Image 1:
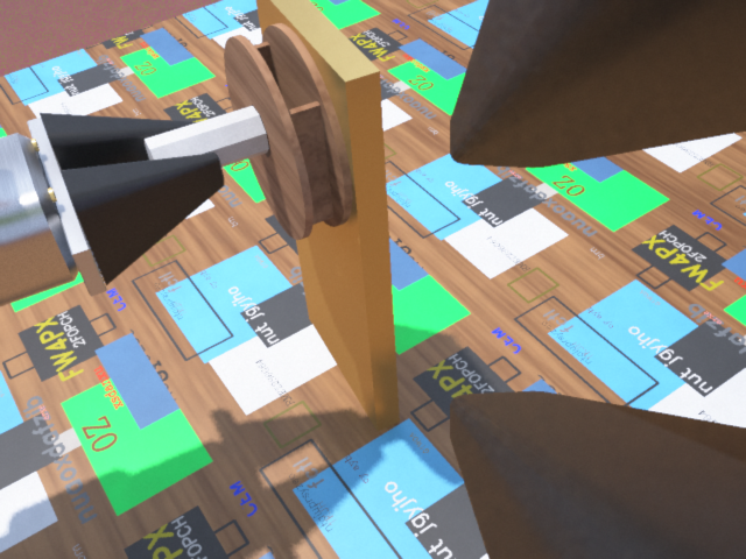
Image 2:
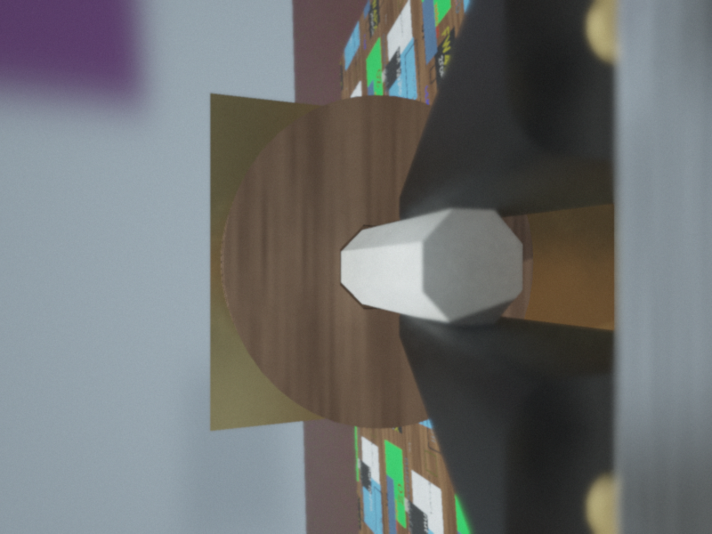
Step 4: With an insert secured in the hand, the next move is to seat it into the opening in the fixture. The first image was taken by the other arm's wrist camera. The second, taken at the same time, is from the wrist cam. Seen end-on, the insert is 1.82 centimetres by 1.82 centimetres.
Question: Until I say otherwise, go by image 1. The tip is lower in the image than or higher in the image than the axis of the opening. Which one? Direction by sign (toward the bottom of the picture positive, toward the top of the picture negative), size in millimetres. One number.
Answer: -1
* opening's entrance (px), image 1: (260, 131)
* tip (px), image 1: (259, 129)
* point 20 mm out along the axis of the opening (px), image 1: (212, 146)
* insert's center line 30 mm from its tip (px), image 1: (187, 152)
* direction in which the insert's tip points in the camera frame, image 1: [0.89, -0.35, 0.28]
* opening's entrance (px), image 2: (380, 267)
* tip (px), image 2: (376, 266)
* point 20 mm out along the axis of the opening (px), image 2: (414, 267)
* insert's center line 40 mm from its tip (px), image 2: (461, 267)
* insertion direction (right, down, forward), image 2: [-0.31, 0.00, 0.95]
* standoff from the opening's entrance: 0 mm
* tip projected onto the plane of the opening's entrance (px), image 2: (376, 266)
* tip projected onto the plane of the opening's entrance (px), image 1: (259, 129)

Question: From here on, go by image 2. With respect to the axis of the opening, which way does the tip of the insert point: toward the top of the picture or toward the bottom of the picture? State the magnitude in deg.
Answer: 0°
